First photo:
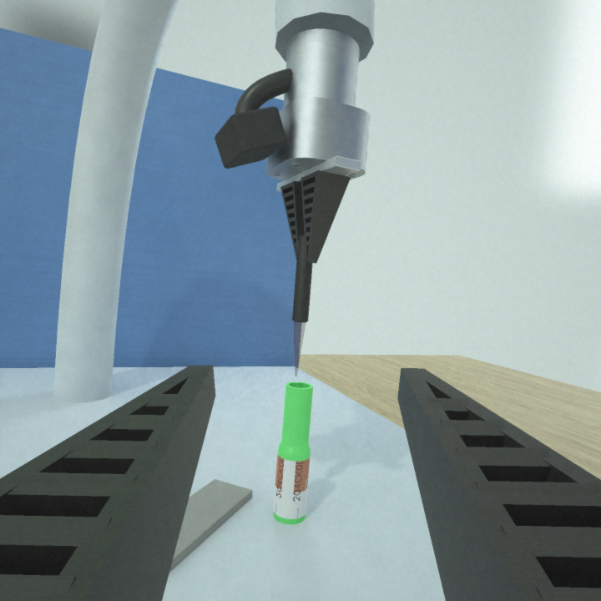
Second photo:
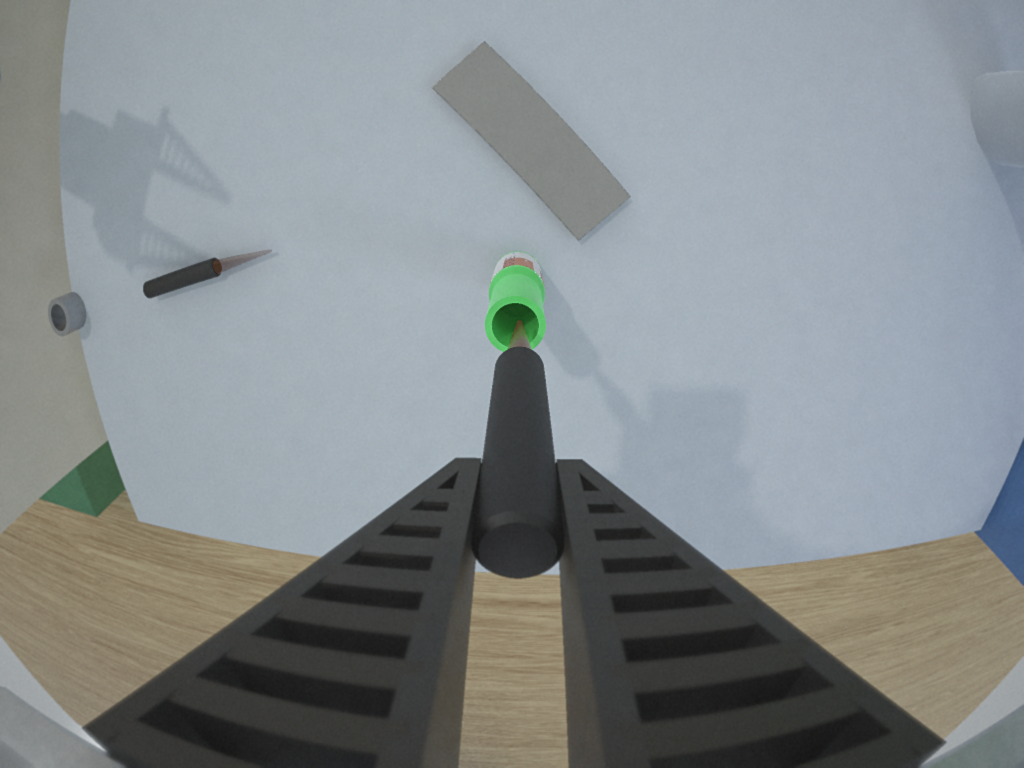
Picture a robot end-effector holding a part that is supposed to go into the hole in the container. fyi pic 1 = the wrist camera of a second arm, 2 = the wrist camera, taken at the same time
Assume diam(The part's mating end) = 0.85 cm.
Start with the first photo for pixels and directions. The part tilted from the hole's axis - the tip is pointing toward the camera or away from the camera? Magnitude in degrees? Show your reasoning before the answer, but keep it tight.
If it were straight, the part would be seen about 77° from end-on
It's seen about 78° from end-on
Its rear end leans 78 - 77 = 1° away from the camera, so its tip points toward the camera
=> 1° toward
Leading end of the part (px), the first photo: [295, 375]
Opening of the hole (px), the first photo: [299, 385]
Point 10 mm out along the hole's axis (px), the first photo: [300, 371]
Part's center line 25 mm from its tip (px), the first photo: [298, 341]
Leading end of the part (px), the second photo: [519, 322]
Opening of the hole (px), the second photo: [515, 325]
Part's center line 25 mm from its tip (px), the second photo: [519, 349]
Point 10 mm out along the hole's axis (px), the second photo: [514, 334]
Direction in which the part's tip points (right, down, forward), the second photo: [0.02, -0.39, 0.92]
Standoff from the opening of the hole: 6.7 mm
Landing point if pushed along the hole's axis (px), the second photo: [519, 317]
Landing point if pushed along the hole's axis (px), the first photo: [295, 384]
